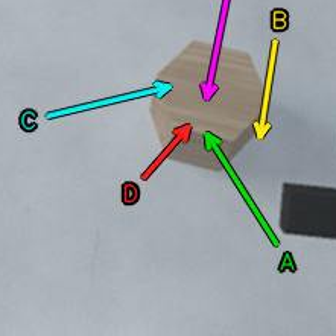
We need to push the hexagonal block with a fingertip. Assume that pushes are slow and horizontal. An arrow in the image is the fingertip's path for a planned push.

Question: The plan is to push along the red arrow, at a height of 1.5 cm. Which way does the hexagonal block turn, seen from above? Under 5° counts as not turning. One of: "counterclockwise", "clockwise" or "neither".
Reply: neither
